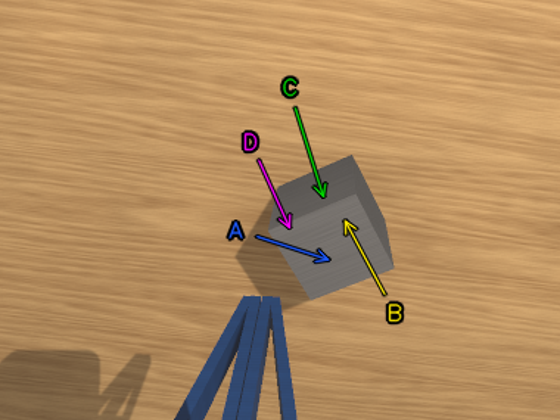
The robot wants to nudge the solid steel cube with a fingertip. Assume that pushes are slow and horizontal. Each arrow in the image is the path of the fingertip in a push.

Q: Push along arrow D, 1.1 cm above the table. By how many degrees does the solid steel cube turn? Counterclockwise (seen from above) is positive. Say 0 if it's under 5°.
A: 34
